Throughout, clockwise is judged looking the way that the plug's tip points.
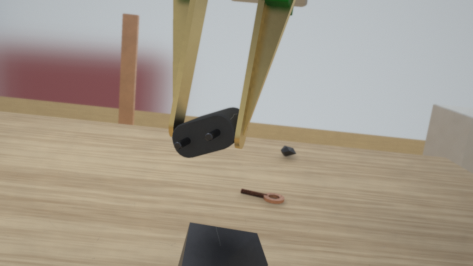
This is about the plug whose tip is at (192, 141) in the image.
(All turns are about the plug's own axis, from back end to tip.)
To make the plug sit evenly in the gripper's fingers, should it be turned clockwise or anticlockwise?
anticlockwise
